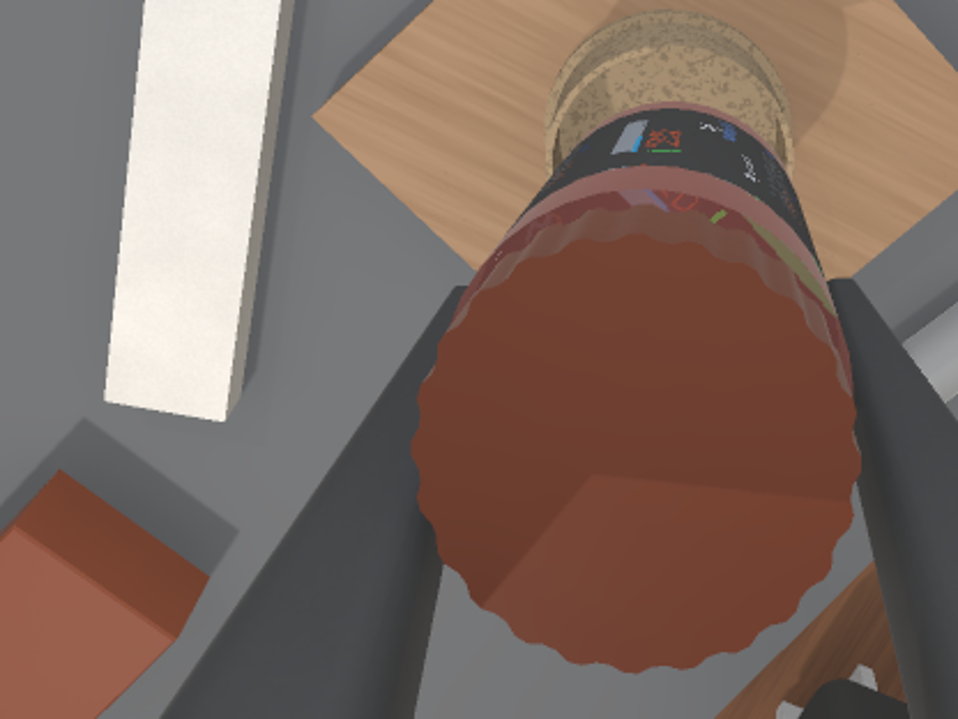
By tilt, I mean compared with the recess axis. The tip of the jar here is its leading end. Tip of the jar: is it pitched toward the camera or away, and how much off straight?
Away, 11°

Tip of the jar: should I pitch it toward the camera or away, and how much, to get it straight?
Toward, 11°

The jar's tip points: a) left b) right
b

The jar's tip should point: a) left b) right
a

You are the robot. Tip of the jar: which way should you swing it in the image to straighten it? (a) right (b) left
b
